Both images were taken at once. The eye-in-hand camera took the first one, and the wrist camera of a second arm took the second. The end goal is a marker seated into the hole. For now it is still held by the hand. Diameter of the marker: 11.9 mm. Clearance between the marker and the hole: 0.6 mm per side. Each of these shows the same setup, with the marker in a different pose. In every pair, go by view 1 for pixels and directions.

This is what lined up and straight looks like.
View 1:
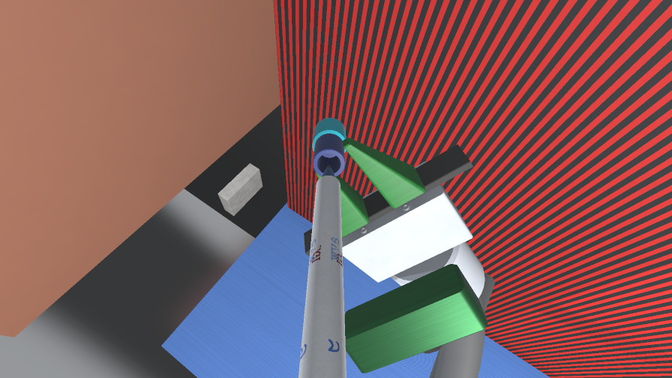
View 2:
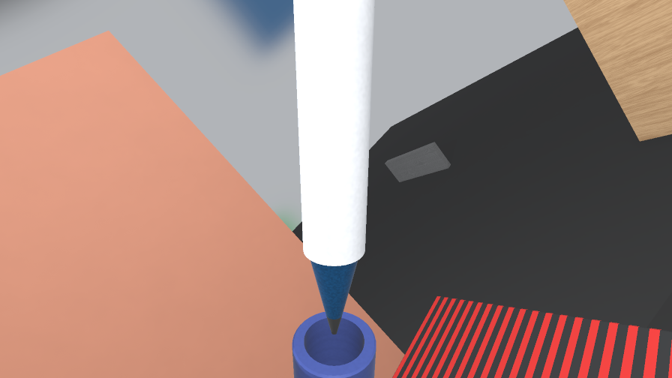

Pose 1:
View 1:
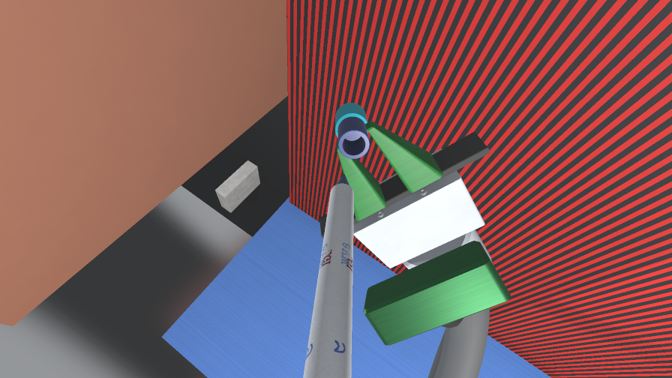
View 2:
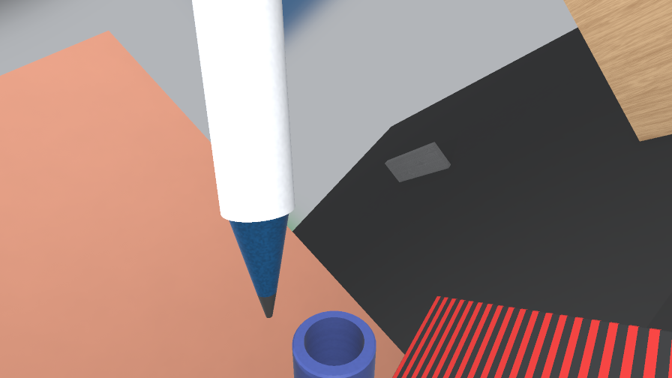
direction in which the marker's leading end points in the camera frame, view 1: [0.06, -0.49, 0.87]

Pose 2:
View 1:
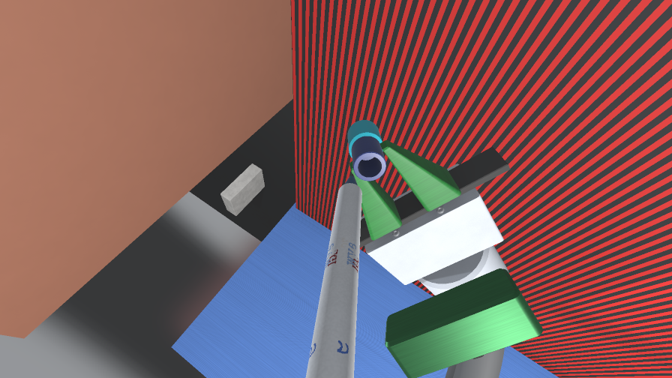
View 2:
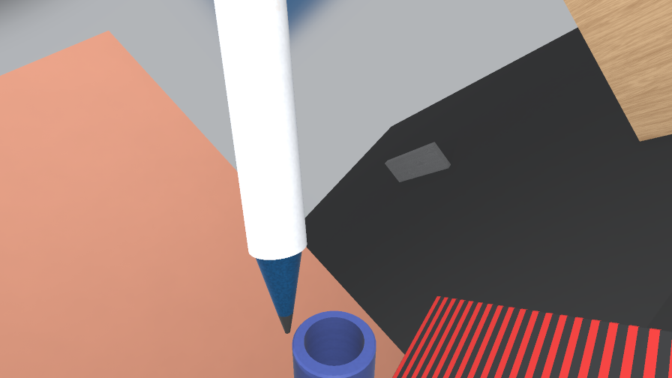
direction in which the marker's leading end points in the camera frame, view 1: [0.10, -0.49, 0.86]

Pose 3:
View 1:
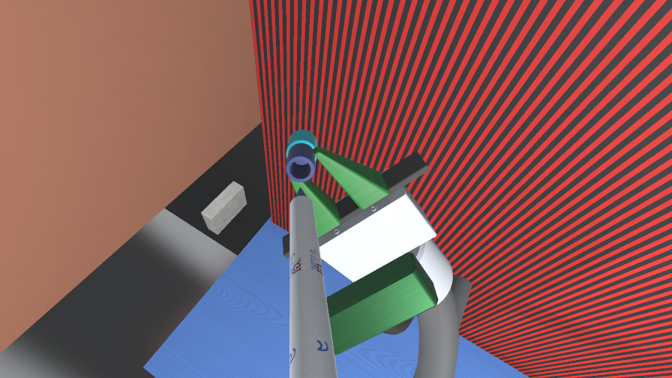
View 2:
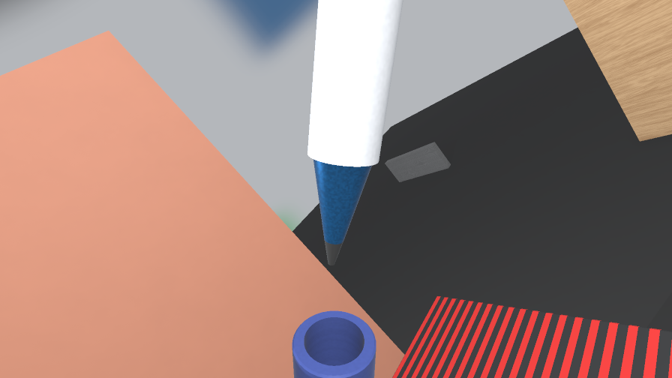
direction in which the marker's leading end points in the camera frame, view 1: [-0.13, -0.43, 0.90]
